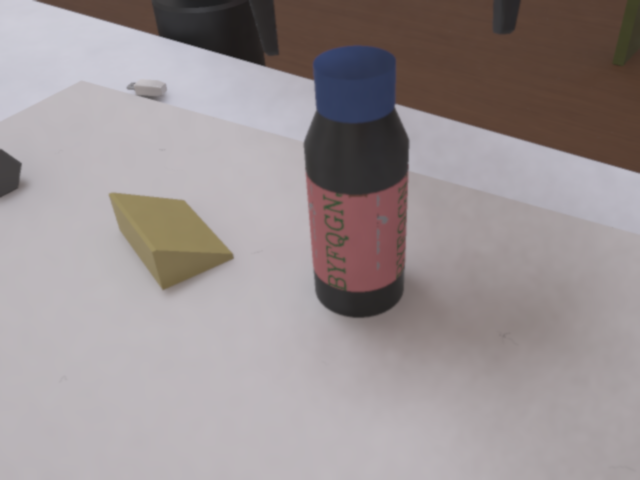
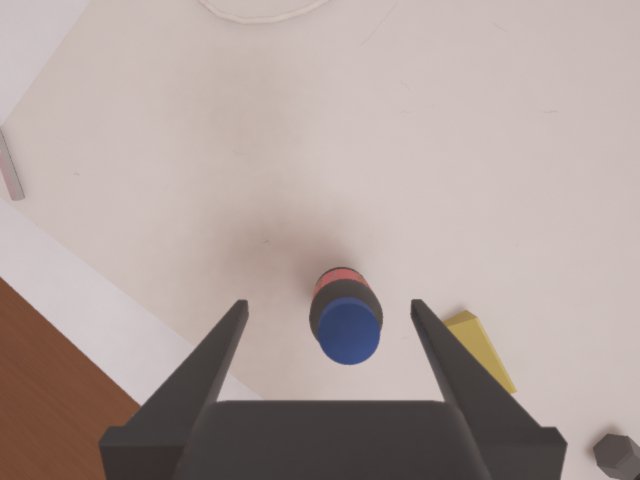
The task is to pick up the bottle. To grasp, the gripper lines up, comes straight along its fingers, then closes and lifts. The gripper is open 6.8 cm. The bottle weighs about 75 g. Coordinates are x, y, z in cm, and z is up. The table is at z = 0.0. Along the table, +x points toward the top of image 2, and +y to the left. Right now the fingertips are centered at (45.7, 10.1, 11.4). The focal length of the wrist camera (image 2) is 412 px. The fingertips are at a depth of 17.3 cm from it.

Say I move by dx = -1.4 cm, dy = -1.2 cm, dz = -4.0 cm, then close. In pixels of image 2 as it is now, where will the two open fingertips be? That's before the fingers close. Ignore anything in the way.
(287, 318) and (418, 317)

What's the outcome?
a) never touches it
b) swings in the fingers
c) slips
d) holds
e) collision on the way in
d
